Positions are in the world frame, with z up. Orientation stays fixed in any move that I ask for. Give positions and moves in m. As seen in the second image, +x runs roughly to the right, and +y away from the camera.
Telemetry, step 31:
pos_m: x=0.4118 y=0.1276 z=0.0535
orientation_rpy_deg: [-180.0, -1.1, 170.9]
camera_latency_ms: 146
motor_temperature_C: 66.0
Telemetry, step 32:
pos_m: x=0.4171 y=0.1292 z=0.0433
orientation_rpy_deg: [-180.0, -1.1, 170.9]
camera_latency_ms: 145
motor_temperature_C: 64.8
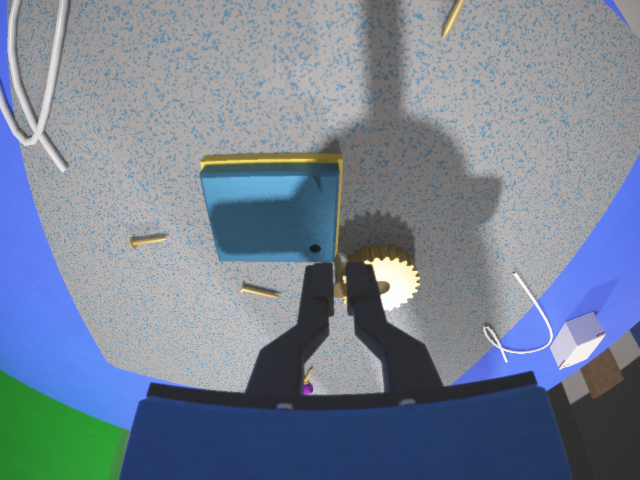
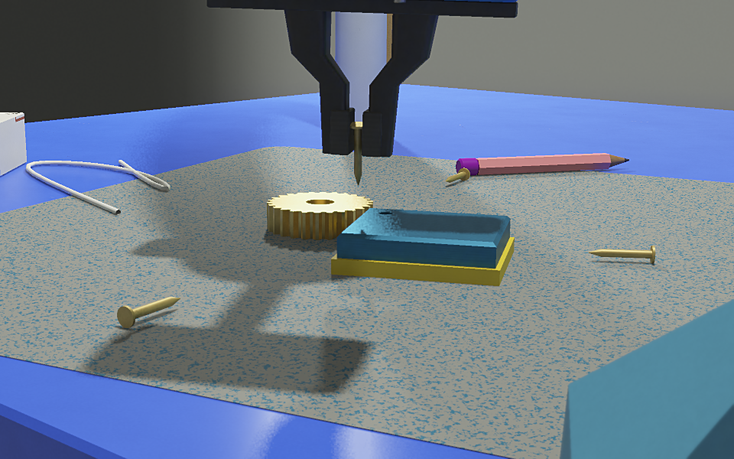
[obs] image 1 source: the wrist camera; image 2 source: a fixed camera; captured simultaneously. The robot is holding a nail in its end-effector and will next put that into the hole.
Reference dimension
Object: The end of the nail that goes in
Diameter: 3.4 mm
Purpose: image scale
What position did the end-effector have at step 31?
x=0.4118 y=0.1276 z=0.0535
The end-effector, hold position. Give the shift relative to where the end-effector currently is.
x=0.0000 y=0.0000 z=0.0000
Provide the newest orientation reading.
[-180.0, -1.1, 170.9]
